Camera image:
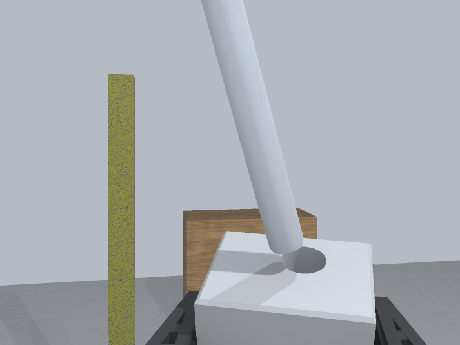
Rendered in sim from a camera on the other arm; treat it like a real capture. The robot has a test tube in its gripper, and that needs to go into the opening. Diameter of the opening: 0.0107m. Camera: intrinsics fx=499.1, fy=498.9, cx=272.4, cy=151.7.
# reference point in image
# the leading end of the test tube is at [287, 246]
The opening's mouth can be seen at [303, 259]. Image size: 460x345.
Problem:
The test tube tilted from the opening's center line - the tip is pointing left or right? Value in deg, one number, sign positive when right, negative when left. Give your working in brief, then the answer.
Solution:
Tip at [287, 246]
50 mm back along its center line: [229, 27]
If it were straight, that would be at [293, 23]
The difference has a component of 66.4 px left
At about 5.1 px/mm, that's 66.4 / 5.1 = 13.0 mm
Its tail end leans asin(13.0 / 50) = 15° that way, so its tip points right
=> 15
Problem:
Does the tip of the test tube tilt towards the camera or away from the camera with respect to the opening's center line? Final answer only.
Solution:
towards
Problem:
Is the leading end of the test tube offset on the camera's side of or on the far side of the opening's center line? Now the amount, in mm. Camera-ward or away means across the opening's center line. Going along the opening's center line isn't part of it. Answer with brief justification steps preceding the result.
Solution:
Tip at [287, 246], opening at [303, 259]
Gap along the axis ≈ 5.0 mm
Pushed straight in, it lands at [286, 264]
Its miss has a component of 5.2 px towards the camera
Scale that way ≈ 2.57 px/mm
Offset = 5.2 / 2.57 = 2.0 mm
=> camera's side, 2.0 mm
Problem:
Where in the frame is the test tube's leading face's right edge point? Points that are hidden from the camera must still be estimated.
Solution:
[302, 243]
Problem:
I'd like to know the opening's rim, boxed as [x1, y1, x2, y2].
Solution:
[281, 246, 326, 273]
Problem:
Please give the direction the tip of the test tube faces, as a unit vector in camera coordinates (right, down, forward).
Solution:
[0.24, 0.93, 0.26]
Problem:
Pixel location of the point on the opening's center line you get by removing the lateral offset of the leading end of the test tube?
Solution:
[304, 241]
